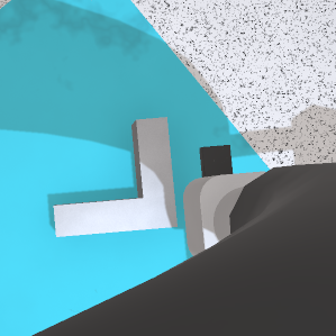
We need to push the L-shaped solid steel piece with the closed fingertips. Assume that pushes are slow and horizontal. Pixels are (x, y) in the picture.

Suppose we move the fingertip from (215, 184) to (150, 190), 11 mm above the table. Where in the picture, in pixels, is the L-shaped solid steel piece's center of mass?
(128, 193)

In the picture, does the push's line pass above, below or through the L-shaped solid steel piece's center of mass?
Through it

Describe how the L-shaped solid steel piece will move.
It slides along with almost no turn.
